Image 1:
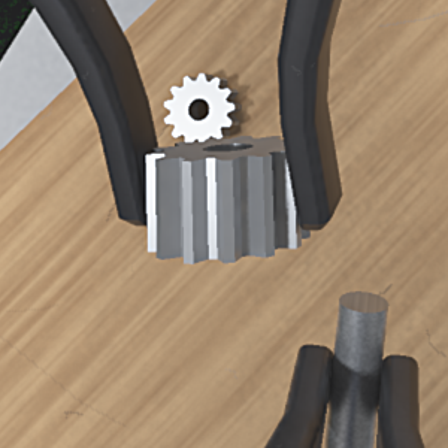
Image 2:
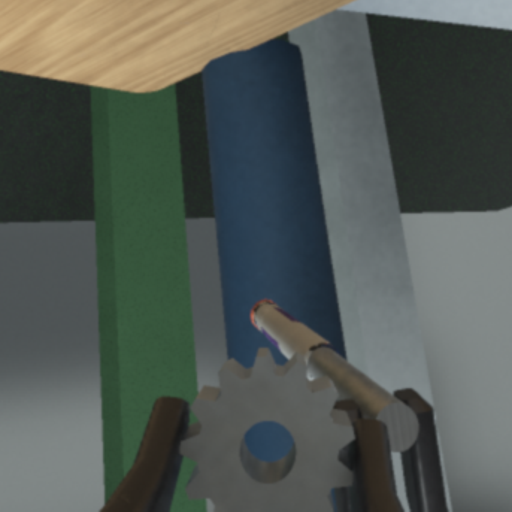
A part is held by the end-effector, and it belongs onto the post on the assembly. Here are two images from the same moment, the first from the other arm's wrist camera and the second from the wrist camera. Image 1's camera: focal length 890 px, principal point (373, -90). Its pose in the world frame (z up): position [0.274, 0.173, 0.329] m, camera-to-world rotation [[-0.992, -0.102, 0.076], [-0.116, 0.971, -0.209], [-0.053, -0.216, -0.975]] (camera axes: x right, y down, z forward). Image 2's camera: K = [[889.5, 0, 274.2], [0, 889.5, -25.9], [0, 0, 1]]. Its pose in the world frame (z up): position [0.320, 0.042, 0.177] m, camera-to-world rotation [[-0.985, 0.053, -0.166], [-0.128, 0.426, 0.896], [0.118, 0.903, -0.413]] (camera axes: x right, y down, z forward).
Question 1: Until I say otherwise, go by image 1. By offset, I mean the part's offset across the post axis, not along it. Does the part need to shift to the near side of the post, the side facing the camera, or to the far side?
near
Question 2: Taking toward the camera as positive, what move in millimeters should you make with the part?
5.6 mm
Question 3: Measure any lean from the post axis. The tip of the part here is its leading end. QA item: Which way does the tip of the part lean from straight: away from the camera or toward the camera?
The tip leans 5.3° toward the camera.
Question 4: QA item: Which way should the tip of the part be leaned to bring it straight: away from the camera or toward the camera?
The tip should be leaned 5.3° away from the camera.
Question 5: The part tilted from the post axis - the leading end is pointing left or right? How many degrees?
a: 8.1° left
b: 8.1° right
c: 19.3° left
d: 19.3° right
b
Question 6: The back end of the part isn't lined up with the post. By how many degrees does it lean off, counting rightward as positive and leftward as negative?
-8.1°
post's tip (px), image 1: (363, 301)
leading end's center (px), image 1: (230, 240)
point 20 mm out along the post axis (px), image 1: (377, 168)
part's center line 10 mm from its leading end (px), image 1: (228, 174)
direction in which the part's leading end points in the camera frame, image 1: [0.04, 0.99, -0.11]
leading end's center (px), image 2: (269, 433)
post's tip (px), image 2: (396, 427)
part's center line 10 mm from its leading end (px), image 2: (268, 446)
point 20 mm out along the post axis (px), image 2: (435, 460)
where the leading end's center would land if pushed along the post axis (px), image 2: (264, 425)
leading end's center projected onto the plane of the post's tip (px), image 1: (226, 274)
